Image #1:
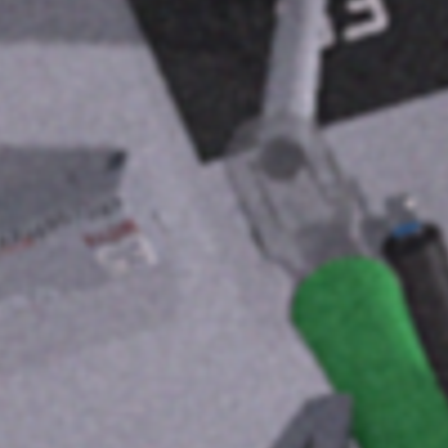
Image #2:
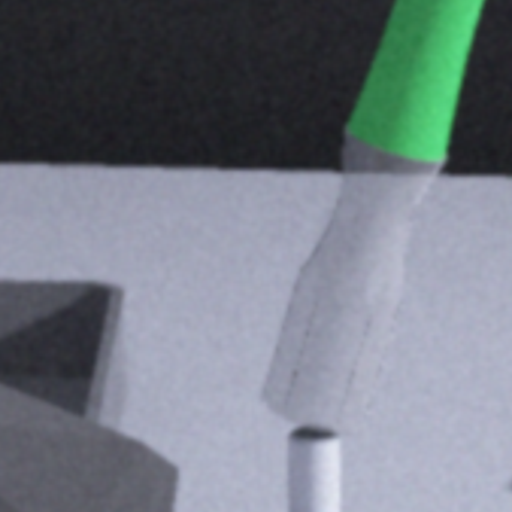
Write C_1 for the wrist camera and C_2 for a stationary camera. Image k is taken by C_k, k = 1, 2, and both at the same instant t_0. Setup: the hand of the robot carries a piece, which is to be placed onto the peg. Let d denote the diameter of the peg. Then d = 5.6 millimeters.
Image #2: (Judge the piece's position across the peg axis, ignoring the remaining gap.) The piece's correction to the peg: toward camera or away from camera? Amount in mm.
Toward camera, 2 mm.

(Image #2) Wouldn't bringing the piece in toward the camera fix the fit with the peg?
Yes

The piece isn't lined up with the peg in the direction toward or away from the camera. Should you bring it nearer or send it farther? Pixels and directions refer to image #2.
Nearer

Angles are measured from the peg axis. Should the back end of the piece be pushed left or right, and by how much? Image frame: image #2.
Left, 16°

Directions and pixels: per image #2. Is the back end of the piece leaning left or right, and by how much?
Right, 16°
